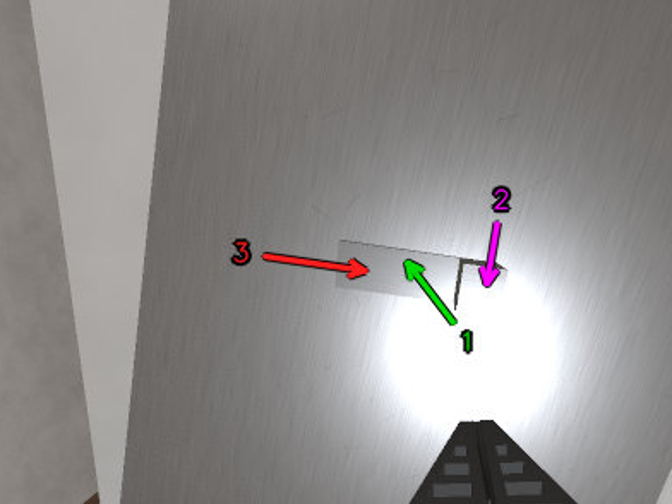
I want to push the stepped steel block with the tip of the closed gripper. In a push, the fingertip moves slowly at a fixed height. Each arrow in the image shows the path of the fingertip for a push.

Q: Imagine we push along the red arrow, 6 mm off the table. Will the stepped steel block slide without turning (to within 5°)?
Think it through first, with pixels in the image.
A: The push goes from (265, 256) to (364, 270).
In the image, it goes mostly right.
The center of mass is at (446, 281).
The push's line passes through the center of mass.
Pushing right, through the center of mass, slides it with almost no turn.
Answer: Yes.
